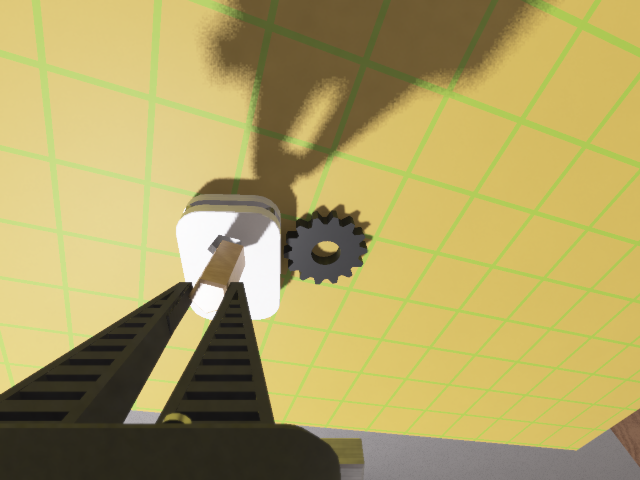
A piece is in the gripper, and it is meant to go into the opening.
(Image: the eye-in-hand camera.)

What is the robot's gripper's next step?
Swing the piece's tail end 6.8° to the right and 7.7° away from the viewer, pivoting on its tip. Roll it 3.8° clockwise, as seen from its tail end. Shift the piece 2.4 mm to the left and 3.6 mm away from the viewer. Then slide it straight in.
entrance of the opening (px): x=226, y=249
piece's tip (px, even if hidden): x=230, y=254
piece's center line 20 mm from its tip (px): x=219, y=277
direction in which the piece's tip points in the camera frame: [-0.01, -0.43, 0.90]
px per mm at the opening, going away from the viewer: 1.7
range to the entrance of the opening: 17.1 cm
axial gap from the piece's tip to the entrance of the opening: 7.7 mm
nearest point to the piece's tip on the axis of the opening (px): x=224, y=259
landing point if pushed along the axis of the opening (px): x=232, y=244
